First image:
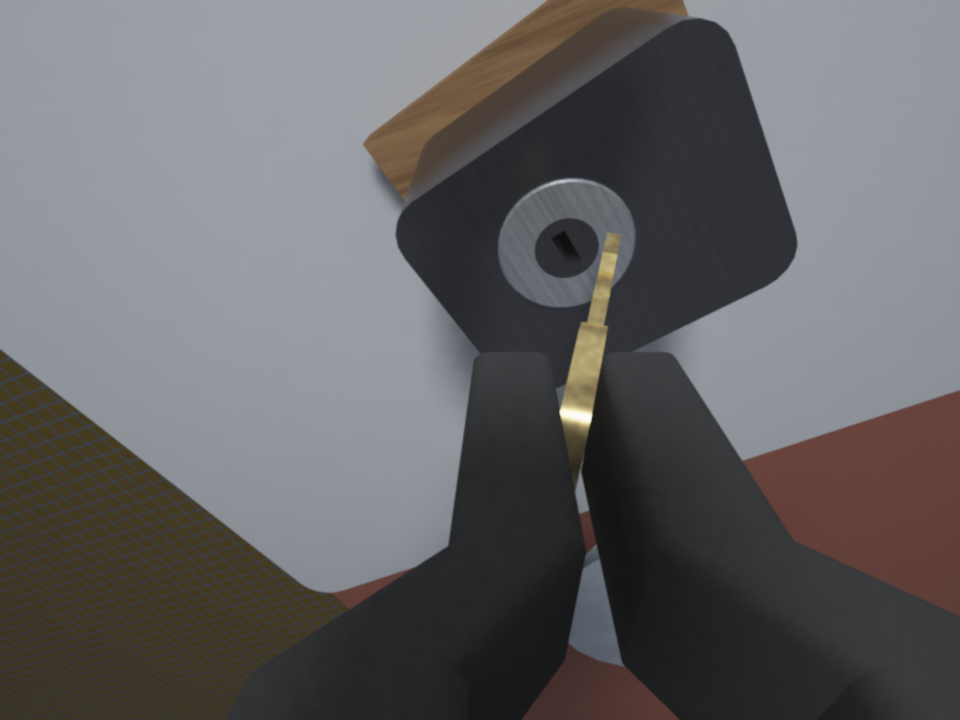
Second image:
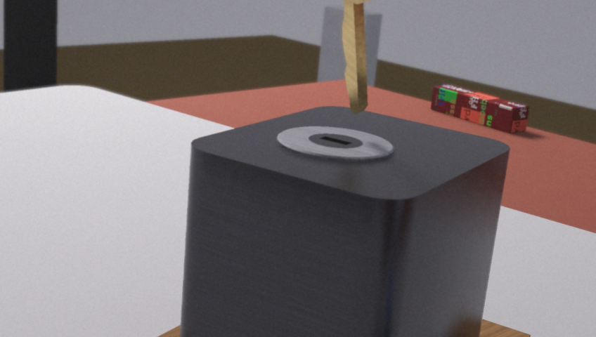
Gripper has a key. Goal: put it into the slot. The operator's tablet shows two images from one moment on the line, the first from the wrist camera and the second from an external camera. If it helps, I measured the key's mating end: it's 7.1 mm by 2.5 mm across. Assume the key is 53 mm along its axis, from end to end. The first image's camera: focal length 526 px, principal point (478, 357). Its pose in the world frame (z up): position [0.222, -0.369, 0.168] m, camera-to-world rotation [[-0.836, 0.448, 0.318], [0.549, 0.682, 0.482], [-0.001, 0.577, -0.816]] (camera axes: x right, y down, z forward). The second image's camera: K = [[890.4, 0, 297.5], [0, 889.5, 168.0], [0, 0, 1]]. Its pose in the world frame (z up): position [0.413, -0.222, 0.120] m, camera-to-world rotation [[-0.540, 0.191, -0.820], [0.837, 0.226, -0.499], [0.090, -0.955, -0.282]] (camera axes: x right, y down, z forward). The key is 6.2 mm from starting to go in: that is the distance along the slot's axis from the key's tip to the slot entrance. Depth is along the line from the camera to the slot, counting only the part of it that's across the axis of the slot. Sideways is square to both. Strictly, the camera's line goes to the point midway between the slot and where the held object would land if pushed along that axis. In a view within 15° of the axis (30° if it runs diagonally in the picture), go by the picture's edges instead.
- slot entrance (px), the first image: (566, 249)
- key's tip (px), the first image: (613, 238)
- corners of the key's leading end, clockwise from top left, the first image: (607, 232), (621, 234), (619, 243), (605, 241)
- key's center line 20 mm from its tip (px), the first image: (598, 308)
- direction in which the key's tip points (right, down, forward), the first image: [0.28, -0.72, 0.63]
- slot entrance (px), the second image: (335, 140)
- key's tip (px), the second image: (357, 110)
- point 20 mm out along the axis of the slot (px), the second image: (344, 58)
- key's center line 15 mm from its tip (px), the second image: (354, 56)
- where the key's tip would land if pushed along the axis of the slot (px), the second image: (354, 134)
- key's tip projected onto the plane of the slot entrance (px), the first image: (607, 226)
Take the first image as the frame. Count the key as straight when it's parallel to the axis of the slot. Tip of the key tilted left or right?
Right
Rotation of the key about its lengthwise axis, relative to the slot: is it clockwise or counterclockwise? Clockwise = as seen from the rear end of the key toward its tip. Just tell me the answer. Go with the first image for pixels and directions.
clockwise
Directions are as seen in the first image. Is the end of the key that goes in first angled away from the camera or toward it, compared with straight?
toward
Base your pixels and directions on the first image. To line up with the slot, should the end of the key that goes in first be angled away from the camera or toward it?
away
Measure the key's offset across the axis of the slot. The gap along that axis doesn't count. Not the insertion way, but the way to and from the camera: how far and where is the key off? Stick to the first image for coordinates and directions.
0.8 mm too close to the camera
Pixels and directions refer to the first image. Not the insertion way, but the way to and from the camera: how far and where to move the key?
0.8 mm farther from the camera
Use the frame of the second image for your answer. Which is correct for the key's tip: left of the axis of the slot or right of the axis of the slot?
right
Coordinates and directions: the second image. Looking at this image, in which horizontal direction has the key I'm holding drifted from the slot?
To the right.
